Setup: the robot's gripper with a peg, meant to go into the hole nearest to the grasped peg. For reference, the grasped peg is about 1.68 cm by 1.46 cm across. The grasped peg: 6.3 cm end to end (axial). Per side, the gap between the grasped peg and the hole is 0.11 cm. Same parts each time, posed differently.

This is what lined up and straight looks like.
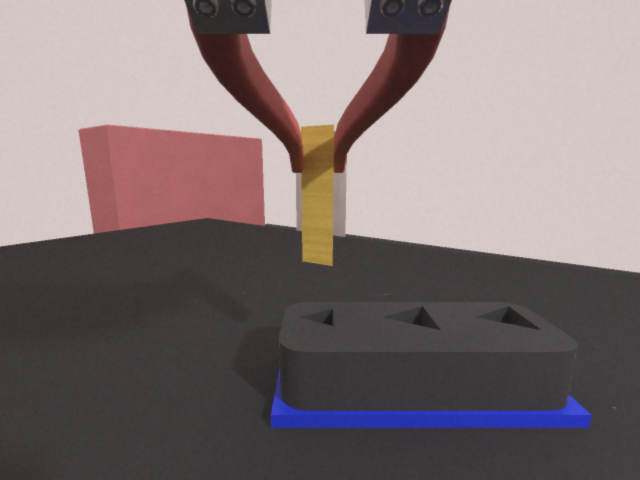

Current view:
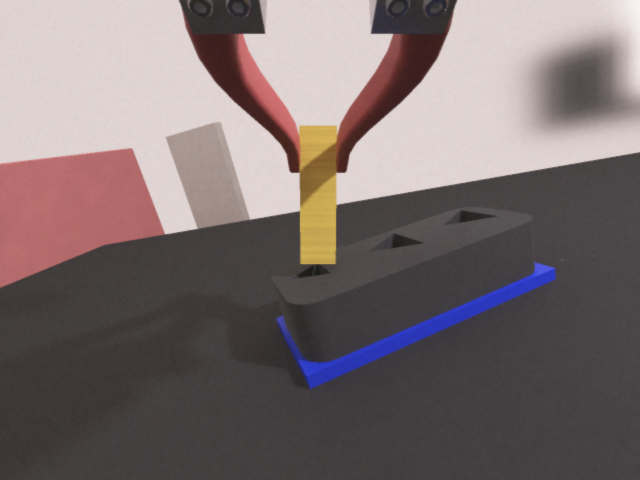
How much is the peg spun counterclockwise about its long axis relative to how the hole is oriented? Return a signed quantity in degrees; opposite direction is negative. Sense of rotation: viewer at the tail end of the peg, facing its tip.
+10

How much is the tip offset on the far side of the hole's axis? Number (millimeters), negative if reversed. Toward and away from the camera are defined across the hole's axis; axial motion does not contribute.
-1

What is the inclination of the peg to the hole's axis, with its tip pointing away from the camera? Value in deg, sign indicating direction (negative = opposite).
-3

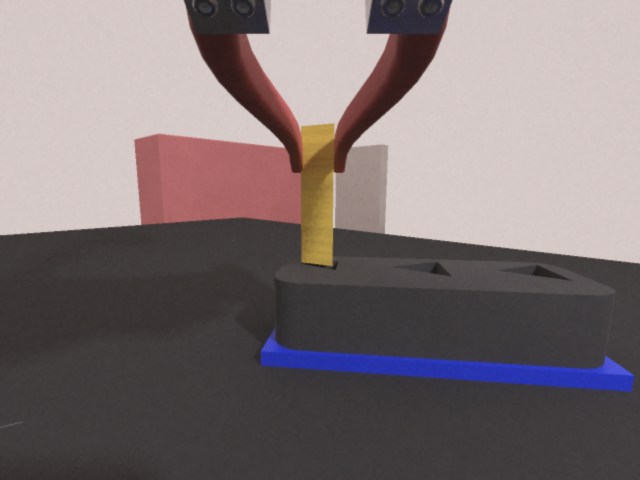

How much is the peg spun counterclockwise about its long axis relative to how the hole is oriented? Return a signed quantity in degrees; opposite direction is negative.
+9

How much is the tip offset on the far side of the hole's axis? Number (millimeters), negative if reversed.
0

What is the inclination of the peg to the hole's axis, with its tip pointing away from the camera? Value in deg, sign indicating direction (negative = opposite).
0

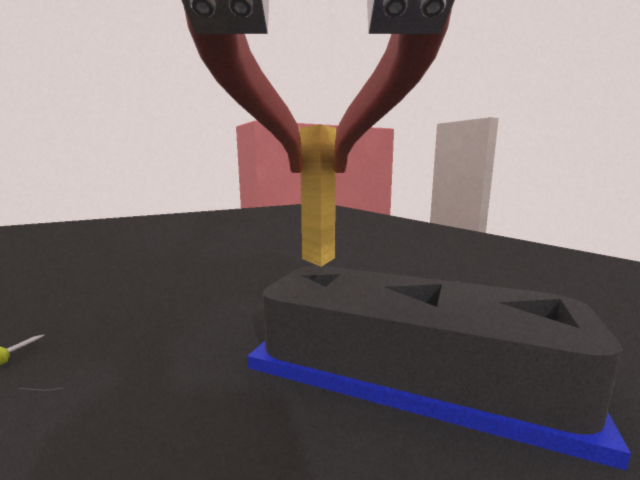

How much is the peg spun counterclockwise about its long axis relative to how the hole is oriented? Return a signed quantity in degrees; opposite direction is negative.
-2

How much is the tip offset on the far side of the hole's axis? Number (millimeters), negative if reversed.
-1

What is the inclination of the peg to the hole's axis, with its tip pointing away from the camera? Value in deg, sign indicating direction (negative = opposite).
0

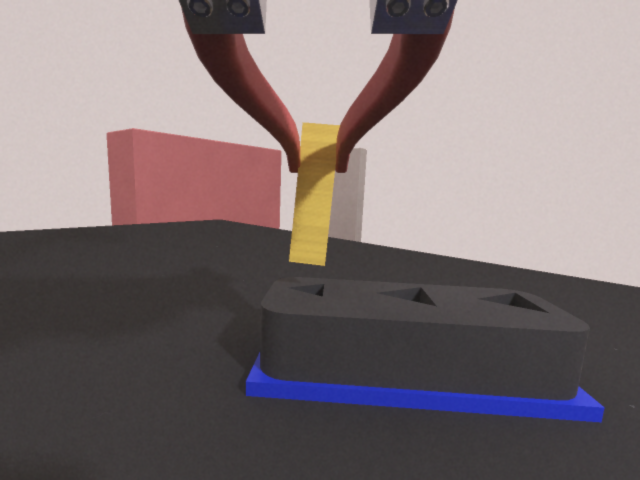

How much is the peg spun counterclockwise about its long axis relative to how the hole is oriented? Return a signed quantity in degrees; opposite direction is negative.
+27

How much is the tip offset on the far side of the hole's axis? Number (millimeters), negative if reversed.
0

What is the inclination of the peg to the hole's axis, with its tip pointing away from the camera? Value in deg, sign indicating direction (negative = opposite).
-4

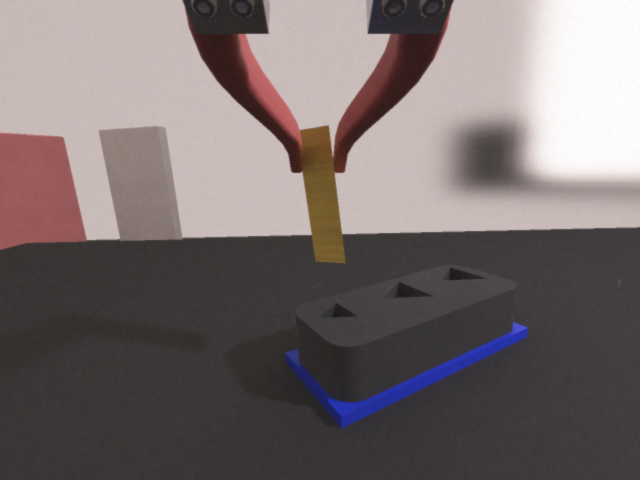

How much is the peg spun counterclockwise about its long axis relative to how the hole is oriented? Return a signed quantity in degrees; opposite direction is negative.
-29

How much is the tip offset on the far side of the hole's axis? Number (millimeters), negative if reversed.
-2

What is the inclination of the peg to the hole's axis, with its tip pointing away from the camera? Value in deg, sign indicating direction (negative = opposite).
+3

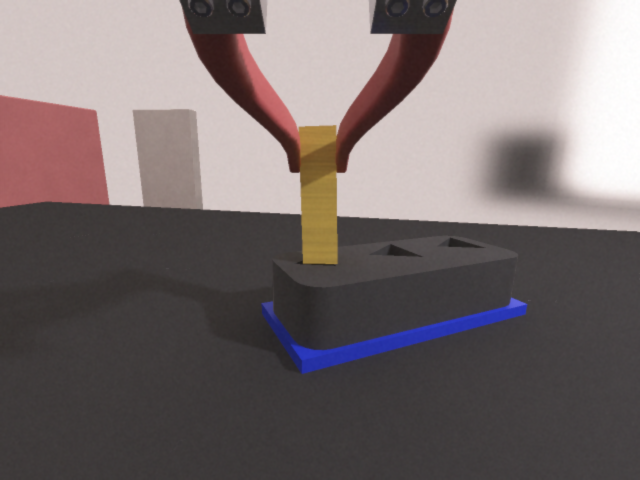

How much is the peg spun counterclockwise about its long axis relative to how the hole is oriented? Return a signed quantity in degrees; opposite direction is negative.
-2

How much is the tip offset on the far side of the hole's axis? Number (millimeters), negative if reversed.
-1

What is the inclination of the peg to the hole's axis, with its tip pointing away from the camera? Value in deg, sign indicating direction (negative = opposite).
-1

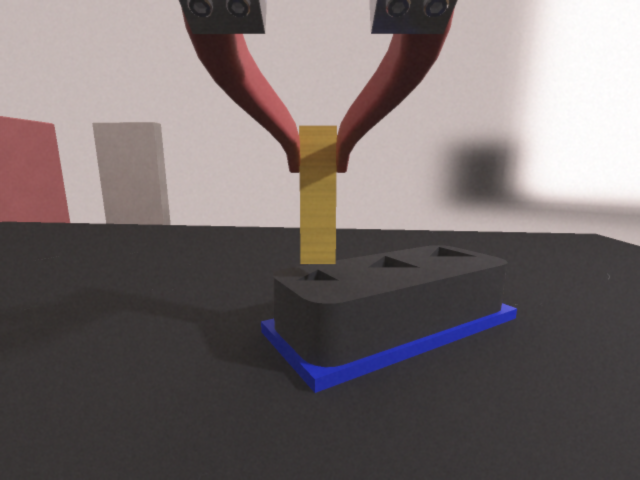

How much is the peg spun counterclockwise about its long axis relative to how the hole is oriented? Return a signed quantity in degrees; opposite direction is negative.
0

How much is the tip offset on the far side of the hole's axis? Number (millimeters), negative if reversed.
+1

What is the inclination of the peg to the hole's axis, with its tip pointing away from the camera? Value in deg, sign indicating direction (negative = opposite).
0
